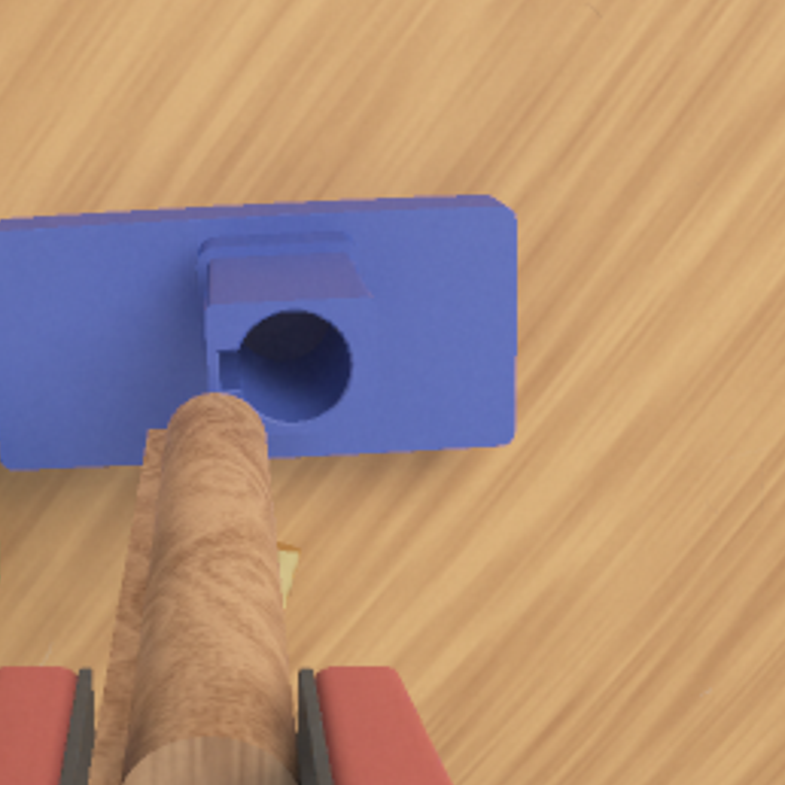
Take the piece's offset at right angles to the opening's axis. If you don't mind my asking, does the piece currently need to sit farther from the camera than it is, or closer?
closer

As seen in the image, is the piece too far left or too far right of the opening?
Too far left

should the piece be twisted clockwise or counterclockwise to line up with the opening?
counterclockwise

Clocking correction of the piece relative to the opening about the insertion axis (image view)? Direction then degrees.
CCW 3 deg
